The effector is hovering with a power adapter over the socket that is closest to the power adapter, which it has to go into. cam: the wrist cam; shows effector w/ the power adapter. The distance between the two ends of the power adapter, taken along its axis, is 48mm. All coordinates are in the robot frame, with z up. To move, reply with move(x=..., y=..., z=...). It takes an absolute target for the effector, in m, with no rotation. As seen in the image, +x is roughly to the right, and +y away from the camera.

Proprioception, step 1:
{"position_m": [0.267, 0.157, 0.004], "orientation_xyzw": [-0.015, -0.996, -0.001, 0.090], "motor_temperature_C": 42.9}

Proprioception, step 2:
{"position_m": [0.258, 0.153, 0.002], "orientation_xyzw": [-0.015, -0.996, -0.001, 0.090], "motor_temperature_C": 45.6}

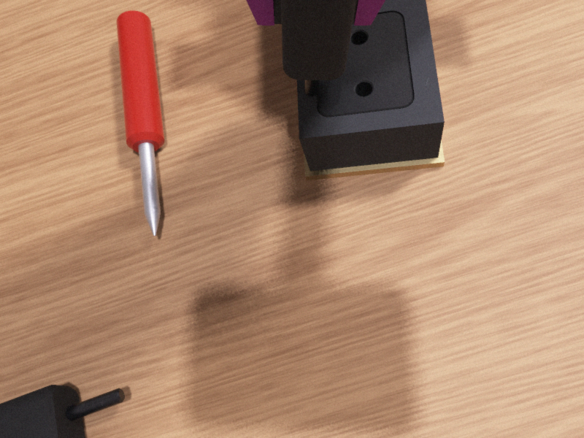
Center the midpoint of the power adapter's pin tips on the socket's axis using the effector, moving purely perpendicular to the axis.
move(x=0.273, y=0.153, z=0.002)
